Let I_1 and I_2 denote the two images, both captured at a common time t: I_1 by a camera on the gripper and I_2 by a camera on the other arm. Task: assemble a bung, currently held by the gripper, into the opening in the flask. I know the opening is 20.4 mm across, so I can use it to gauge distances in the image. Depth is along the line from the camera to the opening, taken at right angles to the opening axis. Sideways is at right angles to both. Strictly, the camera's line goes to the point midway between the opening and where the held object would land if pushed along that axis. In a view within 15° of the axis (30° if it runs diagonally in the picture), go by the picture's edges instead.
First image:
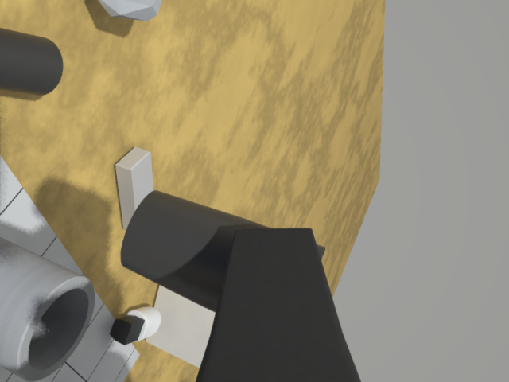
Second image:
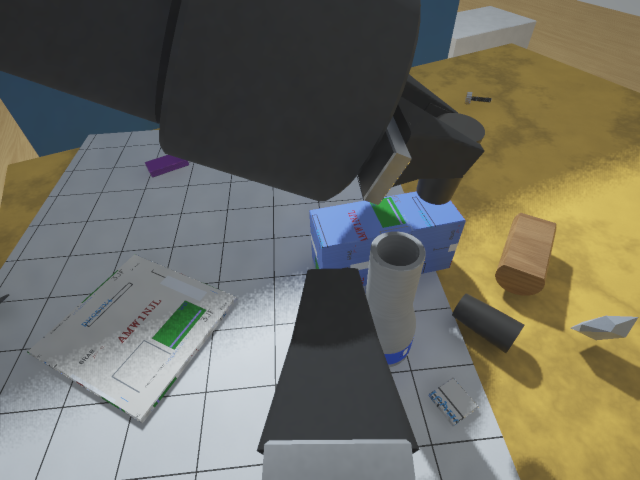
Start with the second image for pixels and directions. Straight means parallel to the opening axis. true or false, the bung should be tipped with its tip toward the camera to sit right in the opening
true
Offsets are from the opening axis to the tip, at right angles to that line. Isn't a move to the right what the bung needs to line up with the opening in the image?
No
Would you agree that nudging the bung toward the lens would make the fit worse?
No
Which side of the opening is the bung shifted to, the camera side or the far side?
The far side, 30 mm.
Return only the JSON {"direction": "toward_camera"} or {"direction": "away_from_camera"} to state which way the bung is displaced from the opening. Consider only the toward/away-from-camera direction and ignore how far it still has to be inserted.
{"direction": "away_from_camera"}
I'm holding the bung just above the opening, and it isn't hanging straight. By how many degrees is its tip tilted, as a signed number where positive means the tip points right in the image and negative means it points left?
-6°
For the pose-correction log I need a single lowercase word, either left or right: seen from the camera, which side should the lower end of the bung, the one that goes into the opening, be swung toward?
right
